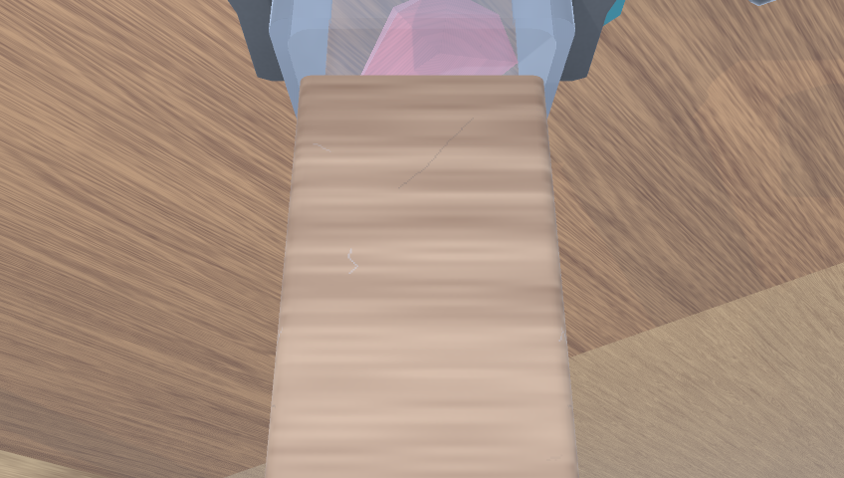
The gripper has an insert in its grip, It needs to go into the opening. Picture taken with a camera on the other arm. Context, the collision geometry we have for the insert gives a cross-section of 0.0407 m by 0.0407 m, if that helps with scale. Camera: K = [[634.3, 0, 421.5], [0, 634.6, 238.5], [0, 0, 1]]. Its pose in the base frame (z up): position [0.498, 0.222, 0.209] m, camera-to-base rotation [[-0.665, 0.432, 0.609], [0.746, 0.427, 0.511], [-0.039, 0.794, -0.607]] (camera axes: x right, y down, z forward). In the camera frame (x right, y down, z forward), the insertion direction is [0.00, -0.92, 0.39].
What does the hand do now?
It's lined up and straight, so guide it straight in.

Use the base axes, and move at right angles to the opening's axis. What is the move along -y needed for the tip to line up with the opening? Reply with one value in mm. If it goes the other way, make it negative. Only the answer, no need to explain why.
0.0

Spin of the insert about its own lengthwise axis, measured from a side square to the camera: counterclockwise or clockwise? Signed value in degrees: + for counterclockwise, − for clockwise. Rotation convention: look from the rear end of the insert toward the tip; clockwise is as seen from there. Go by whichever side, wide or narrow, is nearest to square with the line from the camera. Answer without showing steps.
0

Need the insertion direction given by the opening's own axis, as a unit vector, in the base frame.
[-0.16, -0.20, -0.97]

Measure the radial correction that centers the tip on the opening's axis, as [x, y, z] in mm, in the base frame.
[0.0, 0.0, 0.0]

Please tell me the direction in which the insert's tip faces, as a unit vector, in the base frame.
[-0.16, -0.20, -0.97]

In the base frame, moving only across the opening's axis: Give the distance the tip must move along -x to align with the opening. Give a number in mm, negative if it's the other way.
0.0

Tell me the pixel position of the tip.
(422, 141)

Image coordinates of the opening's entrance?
(422, 109)

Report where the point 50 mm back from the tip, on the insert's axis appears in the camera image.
(422, 405)

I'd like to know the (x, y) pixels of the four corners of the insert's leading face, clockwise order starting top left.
(297, 75), (546, 75), (513, 189), (330, 189)

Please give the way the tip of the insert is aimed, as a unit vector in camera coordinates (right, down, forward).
[0.00, -0.92, 0.39]

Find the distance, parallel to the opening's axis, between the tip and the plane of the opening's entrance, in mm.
7.3 mm

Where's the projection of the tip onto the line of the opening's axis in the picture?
(422, 141)

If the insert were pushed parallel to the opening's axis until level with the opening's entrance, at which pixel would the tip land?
(422, 109)

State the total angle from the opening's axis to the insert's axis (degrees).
0 degrees
